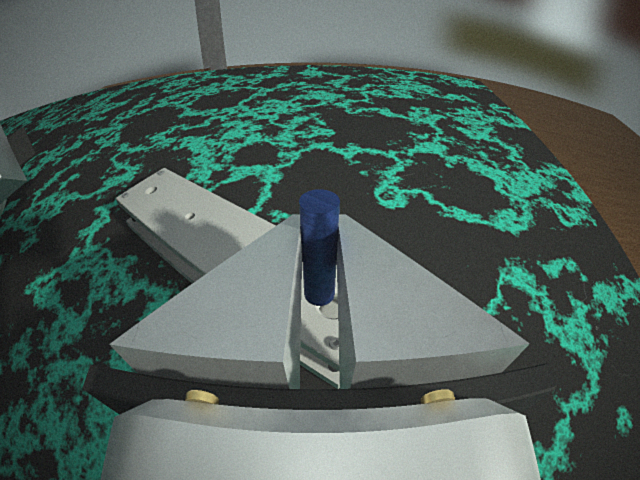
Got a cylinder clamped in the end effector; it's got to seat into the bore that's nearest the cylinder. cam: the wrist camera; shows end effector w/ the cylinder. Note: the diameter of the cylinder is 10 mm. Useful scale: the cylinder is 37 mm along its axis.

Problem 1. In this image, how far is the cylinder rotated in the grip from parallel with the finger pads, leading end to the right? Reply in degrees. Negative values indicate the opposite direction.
0

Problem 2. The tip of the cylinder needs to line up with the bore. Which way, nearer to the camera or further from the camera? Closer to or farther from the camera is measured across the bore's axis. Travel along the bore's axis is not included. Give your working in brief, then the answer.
Leading end at [319, 293], bore at [333, 303]
Gap along the axis ≈ 9.2 mm
Pushed straight in, it lands at [320, 309]
Its miss has a component of 5.6 px nearer to the camera
Scale that way ≈ 2.34 px/mm
Offset = 5.6 / 2.34 = 2.4 mm
Answer: further

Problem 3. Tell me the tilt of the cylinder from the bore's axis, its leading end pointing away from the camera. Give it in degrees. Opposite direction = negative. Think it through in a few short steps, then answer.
If it were straight, the cylinder would be seen about 36° from end-on
It's seen about 38° from end-on
Its rear end leans 38 - 36 = 2° further from the camera, so its leading end points nearer to the camera
Answer: -2

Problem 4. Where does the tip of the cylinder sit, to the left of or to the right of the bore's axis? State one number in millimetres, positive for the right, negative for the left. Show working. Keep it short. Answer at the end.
Leading end at [319, 293], bore at [333, 303]
Gap along the axis ≈ 9.2 mm
Pushed straight in, it lands at [320, 309]
Its miss has a component of 13.8 px to the left
Scale that way ≈ 2.85 px/mm
Offset = 13.8 / 2.85 = 4.8 mm
Answer: -4.8
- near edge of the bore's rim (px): [334, 316]
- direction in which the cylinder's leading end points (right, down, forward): [-0.01, 0.74, 0.67]
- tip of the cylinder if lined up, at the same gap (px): [334, 287]
